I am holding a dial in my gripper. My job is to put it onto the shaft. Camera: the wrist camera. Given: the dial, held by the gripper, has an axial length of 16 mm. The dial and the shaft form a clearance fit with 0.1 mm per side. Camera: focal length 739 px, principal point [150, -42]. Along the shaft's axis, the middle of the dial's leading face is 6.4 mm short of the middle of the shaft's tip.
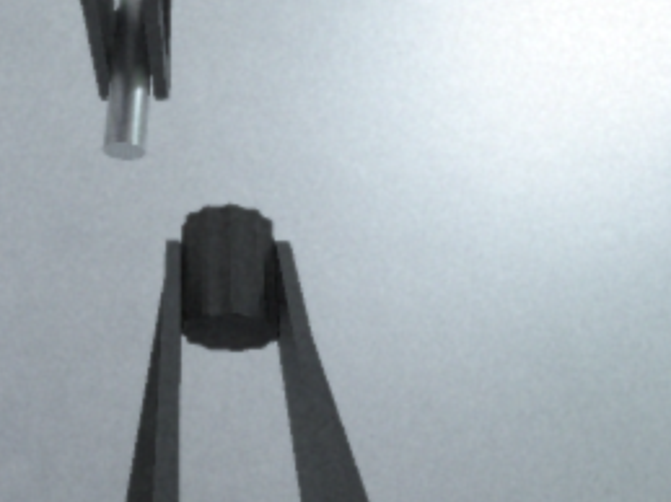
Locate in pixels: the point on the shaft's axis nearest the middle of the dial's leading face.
[120, 192]
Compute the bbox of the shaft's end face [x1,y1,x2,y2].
[102, 142, 145, 160]
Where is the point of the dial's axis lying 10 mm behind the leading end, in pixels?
[228, 289]
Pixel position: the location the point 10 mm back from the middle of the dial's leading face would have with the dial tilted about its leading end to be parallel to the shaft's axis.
[227, 293]
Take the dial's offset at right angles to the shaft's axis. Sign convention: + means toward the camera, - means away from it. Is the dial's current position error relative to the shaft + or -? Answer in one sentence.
The error is -.
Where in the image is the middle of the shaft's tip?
[124, 151]
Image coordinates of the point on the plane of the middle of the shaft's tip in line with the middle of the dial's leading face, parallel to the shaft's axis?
[227, 187]
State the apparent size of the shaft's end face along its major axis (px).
43 px
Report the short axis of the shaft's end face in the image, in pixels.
17 px
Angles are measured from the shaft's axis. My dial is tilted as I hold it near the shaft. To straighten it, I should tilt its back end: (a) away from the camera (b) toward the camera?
a
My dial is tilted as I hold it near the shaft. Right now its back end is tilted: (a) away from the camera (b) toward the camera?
b
